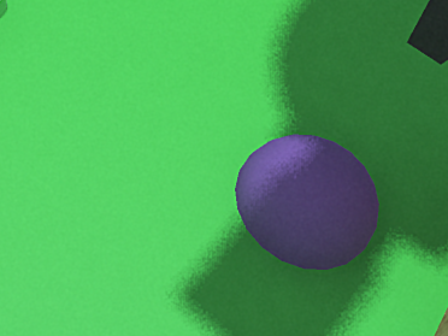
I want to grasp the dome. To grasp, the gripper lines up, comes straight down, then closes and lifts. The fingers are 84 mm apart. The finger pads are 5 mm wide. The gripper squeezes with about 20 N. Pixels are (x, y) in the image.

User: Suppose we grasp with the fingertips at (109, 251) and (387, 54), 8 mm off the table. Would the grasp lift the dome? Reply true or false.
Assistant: false
